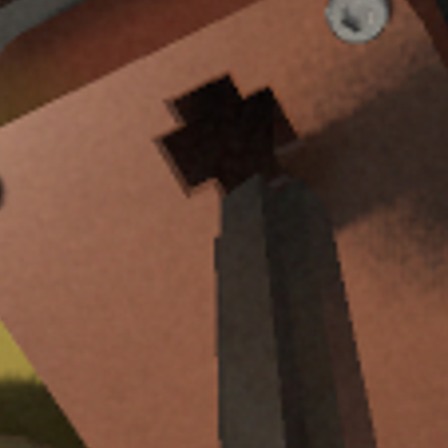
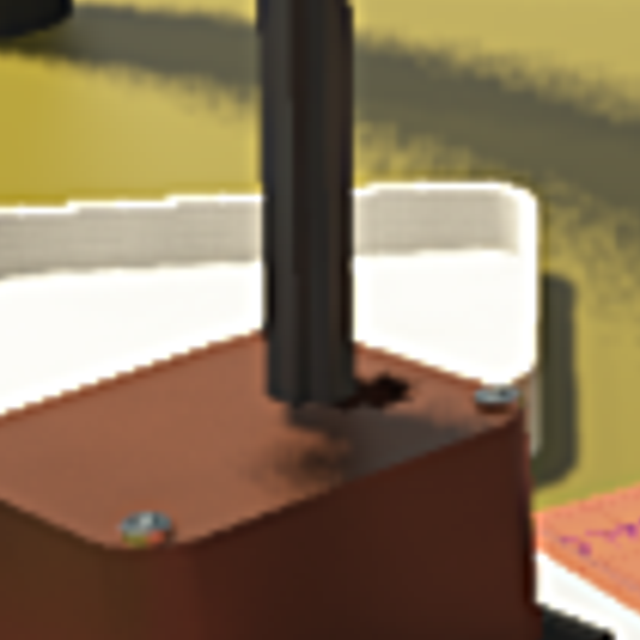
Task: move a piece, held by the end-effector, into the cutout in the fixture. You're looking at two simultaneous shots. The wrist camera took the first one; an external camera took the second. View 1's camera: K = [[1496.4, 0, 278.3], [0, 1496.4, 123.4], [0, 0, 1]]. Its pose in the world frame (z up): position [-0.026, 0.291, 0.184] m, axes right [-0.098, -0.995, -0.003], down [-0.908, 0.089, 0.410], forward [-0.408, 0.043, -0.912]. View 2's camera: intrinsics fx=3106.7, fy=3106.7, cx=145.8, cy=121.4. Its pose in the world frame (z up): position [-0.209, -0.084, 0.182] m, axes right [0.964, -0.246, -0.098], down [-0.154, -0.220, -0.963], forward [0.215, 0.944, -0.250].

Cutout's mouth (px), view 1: (229, 140)
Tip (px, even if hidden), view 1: (271, 222)
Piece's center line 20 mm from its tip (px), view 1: (281, 308)
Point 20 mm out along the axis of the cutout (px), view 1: (222, 228)
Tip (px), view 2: (310, 392)
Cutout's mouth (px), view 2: (367, 390)
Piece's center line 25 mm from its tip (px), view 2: (307, 218)
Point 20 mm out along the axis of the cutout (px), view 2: (355, 251)
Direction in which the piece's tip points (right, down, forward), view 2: [0.03, 0.96, 0.29]
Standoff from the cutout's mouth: 0.0025 m
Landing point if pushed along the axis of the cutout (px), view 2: (312, 410)
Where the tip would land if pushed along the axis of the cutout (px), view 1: (271, 212)
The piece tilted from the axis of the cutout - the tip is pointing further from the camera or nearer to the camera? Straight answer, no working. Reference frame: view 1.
Further
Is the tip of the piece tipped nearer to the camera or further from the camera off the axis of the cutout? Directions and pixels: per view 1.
Further
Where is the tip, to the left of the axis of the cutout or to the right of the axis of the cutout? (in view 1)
Right
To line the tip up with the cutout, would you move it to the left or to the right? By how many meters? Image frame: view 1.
Left, 0.0050 m
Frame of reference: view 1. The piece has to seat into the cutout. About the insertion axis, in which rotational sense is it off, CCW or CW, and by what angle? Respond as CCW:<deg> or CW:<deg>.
CCW:10
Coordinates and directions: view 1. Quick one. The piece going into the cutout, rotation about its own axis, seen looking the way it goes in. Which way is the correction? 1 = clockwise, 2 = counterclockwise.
1
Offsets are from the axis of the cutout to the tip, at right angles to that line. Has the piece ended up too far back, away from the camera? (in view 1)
Yes
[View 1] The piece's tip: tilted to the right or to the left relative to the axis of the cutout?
Left
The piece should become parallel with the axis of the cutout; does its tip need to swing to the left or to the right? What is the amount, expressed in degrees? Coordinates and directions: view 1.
Right, 3°
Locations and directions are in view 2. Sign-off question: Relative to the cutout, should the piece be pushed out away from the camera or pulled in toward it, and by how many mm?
Out away from the camera, 6.1 mm
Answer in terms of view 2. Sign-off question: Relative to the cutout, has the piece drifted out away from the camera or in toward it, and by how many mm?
In toward the camera, 6.1 mm
